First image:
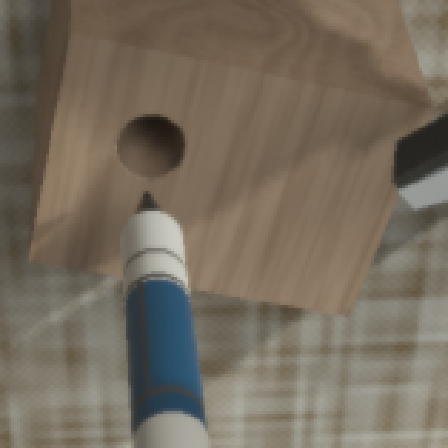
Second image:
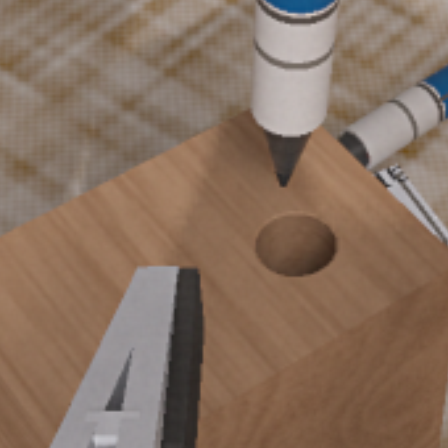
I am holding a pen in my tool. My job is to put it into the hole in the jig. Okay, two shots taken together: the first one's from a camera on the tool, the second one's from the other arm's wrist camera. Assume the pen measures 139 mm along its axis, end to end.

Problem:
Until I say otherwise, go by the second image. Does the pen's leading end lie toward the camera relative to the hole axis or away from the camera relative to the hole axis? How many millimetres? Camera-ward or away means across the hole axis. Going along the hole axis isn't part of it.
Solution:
2.9 mm away
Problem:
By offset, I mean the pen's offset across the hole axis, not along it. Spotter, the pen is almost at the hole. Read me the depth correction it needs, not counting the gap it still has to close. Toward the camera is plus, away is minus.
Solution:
+2.9 mm
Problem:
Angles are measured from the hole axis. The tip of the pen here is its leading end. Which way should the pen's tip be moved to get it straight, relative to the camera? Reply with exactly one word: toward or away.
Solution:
toward
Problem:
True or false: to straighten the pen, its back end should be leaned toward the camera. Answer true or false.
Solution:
false
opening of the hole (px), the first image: (150, 148)
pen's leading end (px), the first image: (146, 193)
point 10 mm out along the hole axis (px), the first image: (152, 178)
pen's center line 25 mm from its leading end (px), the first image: (153, 262)
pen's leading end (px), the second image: (283, 184)
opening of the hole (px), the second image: (295, 243)
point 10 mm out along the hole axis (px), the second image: (294, 198)
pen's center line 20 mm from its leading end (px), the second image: (290, 92)
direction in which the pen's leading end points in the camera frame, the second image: [-0.08, 0.53, 0.84]
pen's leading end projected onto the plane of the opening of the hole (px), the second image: (284, 228)
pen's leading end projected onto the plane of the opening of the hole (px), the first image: (145, 164)
